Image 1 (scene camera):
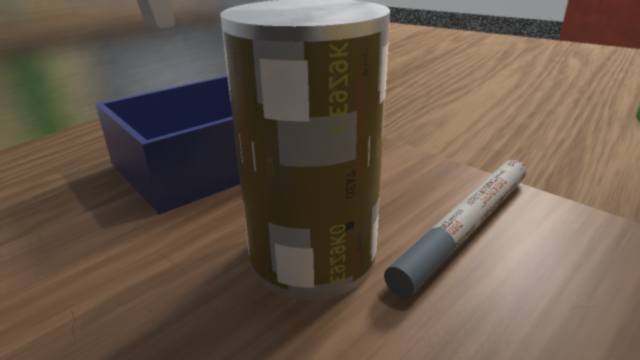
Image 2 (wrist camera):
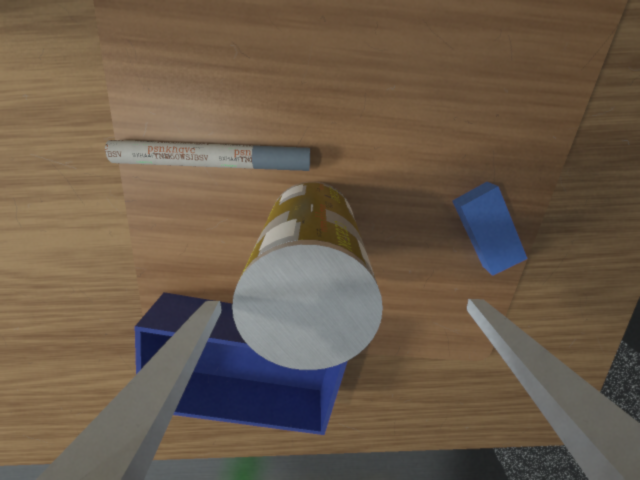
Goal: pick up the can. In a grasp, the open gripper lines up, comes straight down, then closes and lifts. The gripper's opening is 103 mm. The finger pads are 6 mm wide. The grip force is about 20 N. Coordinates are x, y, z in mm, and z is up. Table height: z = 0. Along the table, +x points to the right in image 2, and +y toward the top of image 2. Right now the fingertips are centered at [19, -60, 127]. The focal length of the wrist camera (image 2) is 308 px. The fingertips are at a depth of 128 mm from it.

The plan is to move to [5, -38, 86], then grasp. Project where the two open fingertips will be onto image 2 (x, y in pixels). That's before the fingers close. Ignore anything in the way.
[211, 223] and [412, 222]

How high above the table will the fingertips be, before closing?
86 mm

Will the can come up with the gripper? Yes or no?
No

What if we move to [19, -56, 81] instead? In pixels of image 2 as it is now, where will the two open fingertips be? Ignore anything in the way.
[244, 249] and [431, 248]
